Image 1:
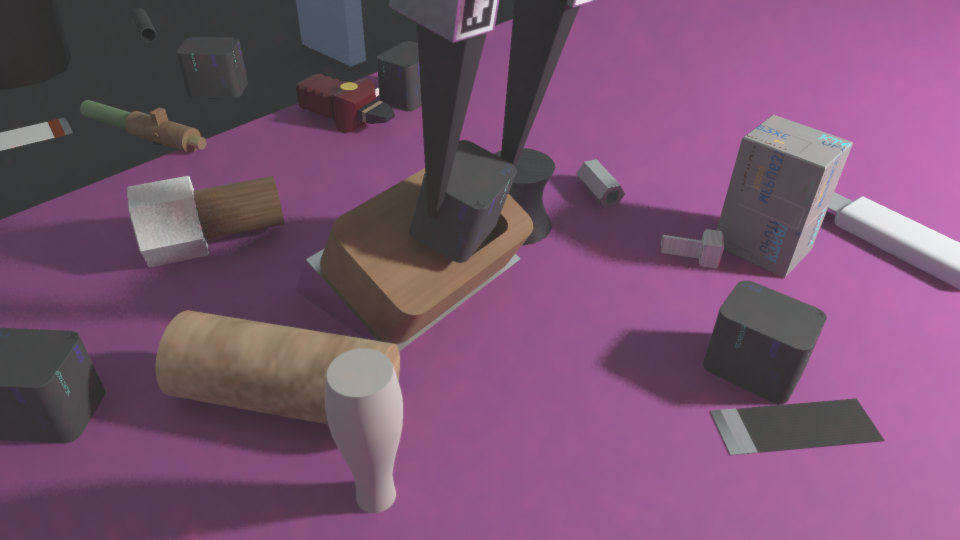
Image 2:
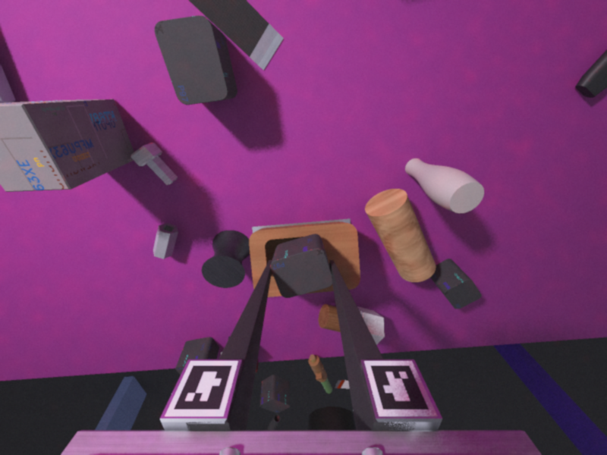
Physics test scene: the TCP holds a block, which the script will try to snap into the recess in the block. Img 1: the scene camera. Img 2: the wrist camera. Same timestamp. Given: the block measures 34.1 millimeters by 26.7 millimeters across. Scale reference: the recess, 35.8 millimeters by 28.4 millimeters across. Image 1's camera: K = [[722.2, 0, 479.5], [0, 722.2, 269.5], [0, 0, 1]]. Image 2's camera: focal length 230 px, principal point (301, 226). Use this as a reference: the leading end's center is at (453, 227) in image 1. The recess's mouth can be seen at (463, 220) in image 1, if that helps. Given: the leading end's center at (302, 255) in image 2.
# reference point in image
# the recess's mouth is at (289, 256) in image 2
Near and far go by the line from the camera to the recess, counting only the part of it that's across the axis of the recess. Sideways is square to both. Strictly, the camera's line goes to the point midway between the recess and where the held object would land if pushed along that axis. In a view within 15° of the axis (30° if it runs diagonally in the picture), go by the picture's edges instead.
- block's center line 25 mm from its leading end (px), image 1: (468, 181)
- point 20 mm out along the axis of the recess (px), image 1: (481, 193)
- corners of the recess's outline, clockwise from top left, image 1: (411, 215), (469, 179), (513, 226), (458, 265)
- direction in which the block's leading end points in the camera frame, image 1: [-0.26, 0.66, 0.71]
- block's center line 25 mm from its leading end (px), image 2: (302, 270)
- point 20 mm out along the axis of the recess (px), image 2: (289, 262)
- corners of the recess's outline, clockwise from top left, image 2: (264, 239), (312, 235), (315, 273), (267, 277)
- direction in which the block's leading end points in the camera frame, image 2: [0.01, -0.27, 0.96]
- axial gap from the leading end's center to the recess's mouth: 3.9 mm
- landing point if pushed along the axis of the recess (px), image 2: (302, 254)
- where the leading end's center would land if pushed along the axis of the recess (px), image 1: (450, 232)

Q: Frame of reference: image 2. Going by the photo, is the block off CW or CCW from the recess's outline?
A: It's off 13.1° CCW.

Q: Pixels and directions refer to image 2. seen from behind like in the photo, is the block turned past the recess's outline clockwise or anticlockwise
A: anticlockwise

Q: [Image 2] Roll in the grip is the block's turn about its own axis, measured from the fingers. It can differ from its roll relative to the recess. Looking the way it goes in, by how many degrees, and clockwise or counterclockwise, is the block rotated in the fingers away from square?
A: It's rotated 17.7° counterclockwise away from square.

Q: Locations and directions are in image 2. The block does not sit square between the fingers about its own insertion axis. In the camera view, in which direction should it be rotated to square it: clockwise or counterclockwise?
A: Clockwise

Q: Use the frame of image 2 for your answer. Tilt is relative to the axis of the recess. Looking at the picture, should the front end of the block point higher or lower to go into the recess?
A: lower

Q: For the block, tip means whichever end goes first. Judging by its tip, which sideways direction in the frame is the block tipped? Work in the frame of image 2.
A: Right

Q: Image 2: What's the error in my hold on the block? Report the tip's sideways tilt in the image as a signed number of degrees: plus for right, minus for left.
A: 2.3°

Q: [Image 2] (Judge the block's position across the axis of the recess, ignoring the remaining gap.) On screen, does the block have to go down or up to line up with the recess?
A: Down

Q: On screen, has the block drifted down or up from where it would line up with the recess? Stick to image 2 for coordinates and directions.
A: Up

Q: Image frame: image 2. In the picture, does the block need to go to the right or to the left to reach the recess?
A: It needs to go to the left.

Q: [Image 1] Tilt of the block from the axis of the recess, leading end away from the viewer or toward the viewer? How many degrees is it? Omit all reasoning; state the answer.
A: toward, 7.0 deg

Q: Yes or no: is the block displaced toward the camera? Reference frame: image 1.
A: Yes
